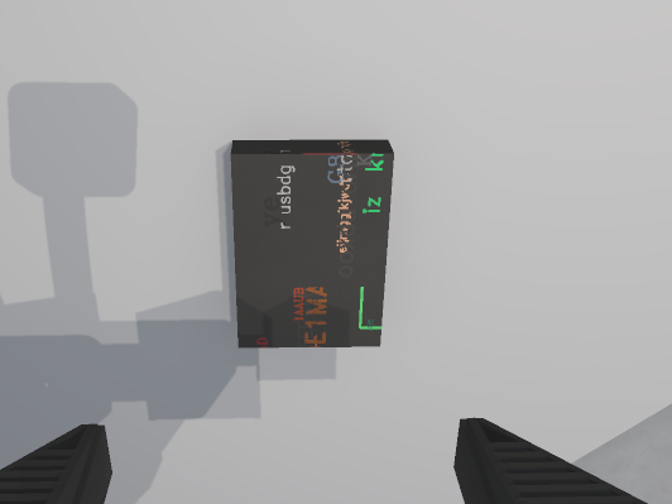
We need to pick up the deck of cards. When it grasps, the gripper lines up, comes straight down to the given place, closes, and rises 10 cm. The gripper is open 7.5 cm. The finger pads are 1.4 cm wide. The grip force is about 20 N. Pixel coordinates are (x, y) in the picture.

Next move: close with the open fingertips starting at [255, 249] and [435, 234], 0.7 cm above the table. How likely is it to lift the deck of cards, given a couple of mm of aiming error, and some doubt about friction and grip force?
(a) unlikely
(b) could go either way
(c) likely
a
